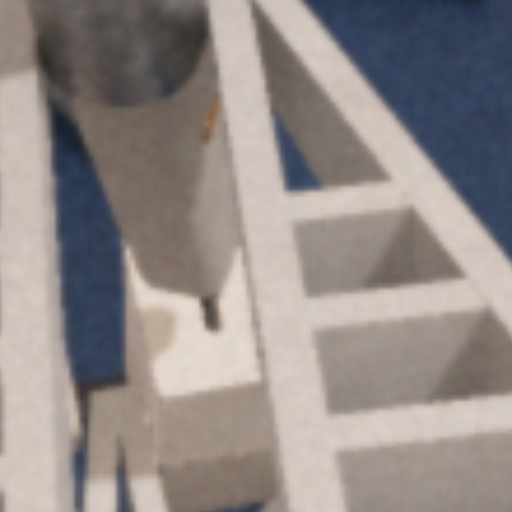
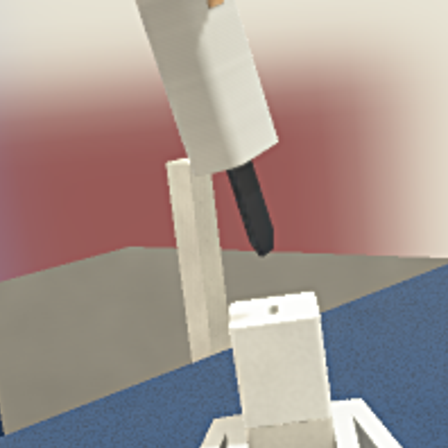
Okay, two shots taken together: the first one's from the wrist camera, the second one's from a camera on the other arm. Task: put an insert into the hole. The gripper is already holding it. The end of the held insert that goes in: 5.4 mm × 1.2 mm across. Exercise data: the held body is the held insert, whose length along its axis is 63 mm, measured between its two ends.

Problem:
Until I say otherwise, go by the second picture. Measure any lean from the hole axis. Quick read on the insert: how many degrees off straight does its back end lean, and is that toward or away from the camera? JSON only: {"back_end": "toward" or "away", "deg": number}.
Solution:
{"back_end": "toward", "deg": 3}
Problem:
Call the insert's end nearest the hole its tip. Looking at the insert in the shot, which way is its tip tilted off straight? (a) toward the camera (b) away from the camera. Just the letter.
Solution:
b
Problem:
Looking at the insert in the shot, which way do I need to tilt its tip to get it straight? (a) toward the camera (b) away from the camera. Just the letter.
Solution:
a
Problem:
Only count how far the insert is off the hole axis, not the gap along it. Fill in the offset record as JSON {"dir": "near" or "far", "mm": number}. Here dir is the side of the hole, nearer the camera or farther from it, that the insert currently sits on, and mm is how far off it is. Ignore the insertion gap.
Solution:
{"dir": "near", "mm": 2.5}
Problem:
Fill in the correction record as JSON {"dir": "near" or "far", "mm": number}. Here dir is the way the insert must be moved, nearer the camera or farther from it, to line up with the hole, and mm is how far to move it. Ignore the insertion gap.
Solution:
{"dir": "far", "mm": 2.5}
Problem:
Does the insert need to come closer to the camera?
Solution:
No.
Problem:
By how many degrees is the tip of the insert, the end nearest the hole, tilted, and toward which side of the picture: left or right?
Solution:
10° to the right
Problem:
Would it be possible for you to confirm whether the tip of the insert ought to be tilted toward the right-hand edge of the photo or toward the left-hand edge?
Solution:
It ought to be tilted toward the left-hand edge.
